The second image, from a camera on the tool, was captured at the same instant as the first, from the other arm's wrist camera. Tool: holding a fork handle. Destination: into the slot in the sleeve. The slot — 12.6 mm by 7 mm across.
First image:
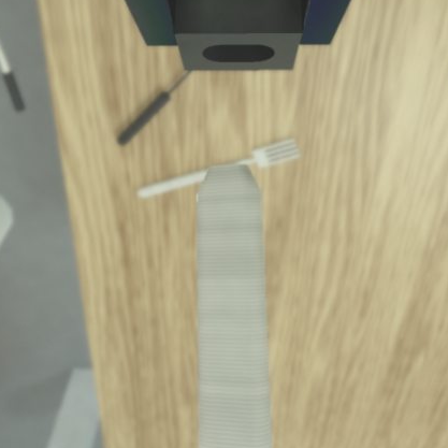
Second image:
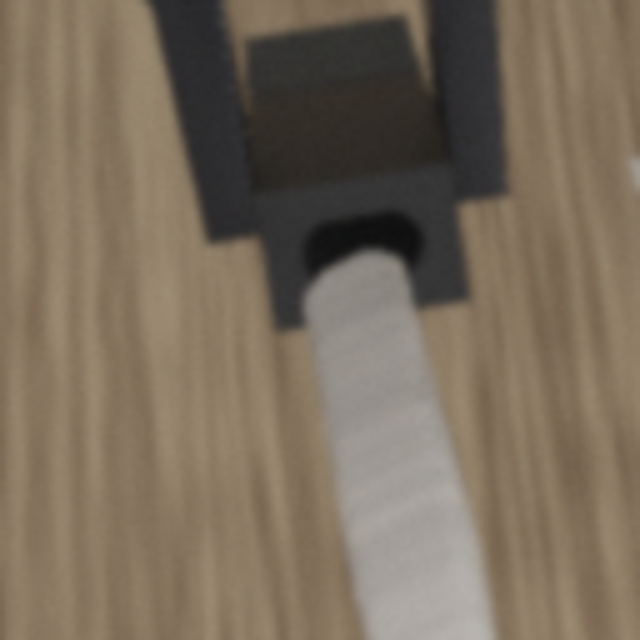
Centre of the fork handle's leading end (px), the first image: (228, 165)
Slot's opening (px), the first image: (238, 53)
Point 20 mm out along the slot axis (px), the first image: (239, 167)
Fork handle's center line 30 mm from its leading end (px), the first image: (233, 387)
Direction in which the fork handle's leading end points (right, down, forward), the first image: [-0.03, -0.96, 0.26]
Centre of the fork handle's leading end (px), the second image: (350, 272)
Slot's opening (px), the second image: (363, 248)
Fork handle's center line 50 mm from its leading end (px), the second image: (407, 527)
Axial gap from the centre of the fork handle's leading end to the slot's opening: 21 mm
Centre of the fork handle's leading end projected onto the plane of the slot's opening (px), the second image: (339, 204)
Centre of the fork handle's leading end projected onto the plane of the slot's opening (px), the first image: (228, 40)
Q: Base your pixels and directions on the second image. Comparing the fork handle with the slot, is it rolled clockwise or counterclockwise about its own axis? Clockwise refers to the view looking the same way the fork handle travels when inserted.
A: Counterclockwise
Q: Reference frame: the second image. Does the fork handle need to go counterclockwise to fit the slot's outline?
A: No
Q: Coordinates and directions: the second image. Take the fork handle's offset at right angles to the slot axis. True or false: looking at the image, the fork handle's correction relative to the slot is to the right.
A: True
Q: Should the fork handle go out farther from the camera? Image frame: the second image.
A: Yes
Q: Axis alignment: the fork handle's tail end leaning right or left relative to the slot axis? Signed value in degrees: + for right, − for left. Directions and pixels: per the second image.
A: 1
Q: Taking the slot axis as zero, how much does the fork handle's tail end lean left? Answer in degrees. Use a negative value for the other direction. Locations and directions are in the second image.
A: -1
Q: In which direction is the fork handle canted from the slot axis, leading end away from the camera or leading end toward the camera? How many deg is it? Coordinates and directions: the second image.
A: Toward, 4 degrees
